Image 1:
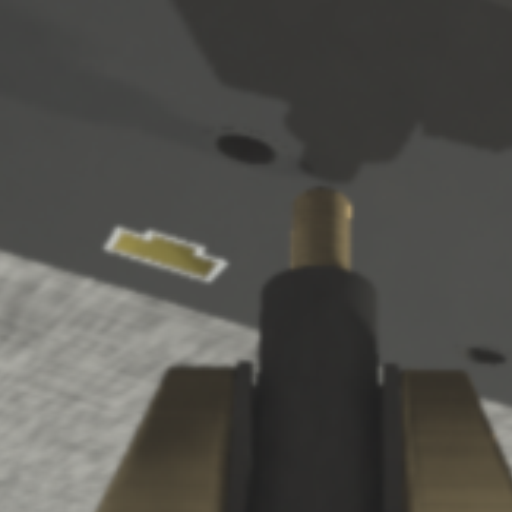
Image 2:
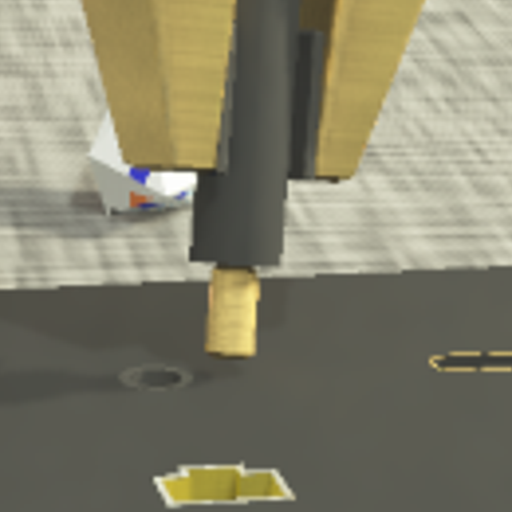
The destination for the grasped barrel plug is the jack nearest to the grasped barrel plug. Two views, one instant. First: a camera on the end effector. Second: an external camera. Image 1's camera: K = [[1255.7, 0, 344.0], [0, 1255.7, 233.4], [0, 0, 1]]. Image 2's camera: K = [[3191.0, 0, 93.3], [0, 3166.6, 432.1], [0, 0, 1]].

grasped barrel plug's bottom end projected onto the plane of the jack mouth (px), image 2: [228, 376]
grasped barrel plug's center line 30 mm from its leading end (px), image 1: [315, 493]
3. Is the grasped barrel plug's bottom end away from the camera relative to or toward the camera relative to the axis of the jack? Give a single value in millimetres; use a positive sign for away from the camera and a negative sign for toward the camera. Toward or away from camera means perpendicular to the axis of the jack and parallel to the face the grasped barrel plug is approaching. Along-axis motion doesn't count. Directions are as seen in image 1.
2.3
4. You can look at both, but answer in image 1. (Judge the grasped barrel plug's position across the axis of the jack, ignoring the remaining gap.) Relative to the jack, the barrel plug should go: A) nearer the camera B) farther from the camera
A
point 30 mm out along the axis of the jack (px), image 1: [166, 458]
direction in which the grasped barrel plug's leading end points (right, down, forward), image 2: [-0.07, 0.99, 0.08]
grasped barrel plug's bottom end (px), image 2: [228, 359]
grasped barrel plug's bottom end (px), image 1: [321, 199]
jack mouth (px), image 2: [156, 378]
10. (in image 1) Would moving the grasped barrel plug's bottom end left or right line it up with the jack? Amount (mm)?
left, 8.0 mm
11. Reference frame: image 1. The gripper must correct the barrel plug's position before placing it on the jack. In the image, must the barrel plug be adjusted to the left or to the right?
To the left
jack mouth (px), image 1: [246, 149]
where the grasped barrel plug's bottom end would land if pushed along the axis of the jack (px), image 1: [325, 179]
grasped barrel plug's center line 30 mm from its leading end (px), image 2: [246, 98]
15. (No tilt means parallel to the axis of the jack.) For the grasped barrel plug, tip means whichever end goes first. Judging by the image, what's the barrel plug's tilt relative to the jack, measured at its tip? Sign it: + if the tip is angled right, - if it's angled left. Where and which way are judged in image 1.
-9°
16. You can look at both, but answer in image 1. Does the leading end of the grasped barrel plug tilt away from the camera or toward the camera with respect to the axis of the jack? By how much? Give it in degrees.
away, 13°
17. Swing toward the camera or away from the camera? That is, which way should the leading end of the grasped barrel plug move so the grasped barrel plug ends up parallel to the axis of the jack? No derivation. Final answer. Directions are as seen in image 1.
toward
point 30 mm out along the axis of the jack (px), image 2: [160, 126]
